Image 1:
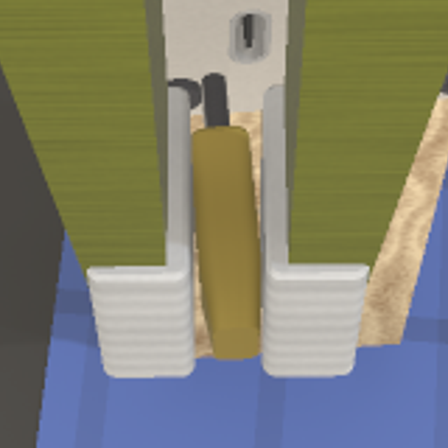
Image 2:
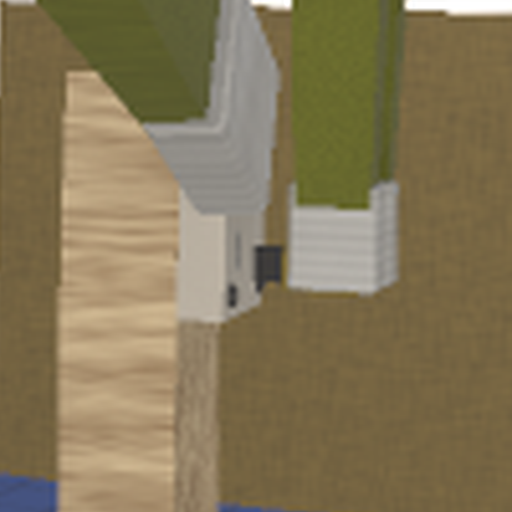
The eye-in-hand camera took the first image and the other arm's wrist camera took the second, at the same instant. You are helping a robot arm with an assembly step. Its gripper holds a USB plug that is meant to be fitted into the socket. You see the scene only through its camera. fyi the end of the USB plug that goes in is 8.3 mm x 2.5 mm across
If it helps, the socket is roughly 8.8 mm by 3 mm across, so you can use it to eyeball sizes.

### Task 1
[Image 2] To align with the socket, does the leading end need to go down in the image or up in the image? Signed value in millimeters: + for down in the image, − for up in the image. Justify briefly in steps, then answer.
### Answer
Leading end at x=254, y=262, socket at x=238, y=250
Gap along the axis ≈ 4.8 mm
Pushed straight in, it lands at x=233, y=261
Its miss has a component of 11.8 px down in the image
Scale that way ≈ 4.4 px/mm
Offset = 11.8 / 4.4 = 2.7 mm
Final answer: -2.7
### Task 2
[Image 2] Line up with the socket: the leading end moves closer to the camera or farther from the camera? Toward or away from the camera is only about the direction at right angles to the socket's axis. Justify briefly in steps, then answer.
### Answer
Image 2: leading end at x=254, y=262, socket at x=238, y=250
Image 1: leading end at x=213, y=91, socket at x=250, y=37
Let g be the gap along the axis, d the offset away from image 2's camera, and s the offset downward in image 2
s ≈ 2.7 mm
In image 2 it looks 3.8 mm out along the axis: 0.98 g + 0.22 d = 3.8
In image 1 it looks -4.3 mm across the axis (right is positive): 0.99 d - 0.16 s = -4.3
Solving: g = 4.8 mm, d = -3.9 mm
Final answer: farther
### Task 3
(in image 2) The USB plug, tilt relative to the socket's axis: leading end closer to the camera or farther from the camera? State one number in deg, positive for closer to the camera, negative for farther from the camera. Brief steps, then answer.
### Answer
If it were straight, the USB plug would be seen about 78° from end-on
It's seen about 78° from end-on
Its tail end leans 78 - 78 = 0°
Final answer: 0
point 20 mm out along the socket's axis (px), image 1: x=267, y=209
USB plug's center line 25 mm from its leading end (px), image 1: x=233, y=314
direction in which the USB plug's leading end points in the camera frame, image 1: [-0.07, -0.92, 0.38]
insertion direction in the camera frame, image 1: [-0.07, -0.91, 0.41]
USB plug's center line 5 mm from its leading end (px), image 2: x=275, y=264
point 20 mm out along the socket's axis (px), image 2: x=323, y=254
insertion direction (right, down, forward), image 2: [-1.00, -0.04, 0.01]
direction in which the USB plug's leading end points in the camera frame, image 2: [-1.00, -0.07, 0.01]
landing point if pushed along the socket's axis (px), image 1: x=210, y=52
